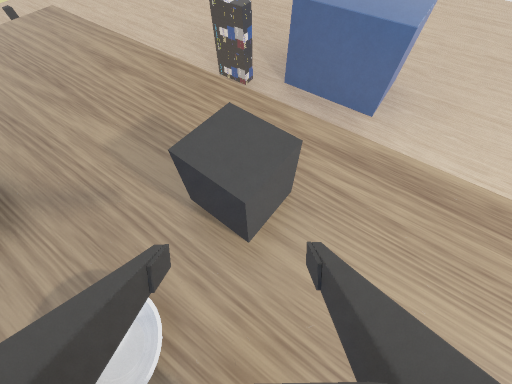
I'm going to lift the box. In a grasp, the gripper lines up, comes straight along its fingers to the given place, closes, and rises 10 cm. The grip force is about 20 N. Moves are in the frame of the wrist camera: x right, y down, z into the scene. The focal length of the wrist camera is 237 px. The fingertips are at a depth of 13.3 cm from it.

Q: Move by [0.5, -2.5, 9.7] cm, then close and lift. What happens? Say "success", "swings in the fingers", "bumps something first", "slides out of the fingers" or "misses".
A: slides out of the fingers

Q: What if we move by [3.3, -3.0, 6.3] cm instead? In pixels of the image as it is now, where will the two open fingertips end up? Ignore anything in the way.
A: [237, 198] and [329, 196]

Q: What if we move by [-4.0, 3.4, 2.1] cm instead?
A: [120, 299] and [237, 297]
